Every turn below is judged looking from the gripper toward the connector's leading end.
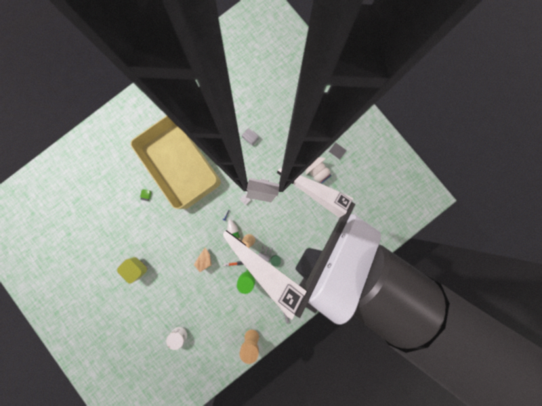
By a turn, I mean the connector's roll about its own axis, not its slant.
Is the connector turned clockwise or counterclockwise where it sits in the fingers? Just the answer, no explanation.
Clockwise
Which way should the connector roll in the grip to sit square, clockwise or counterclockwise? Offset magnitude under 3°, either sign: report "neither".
Counterclockwise
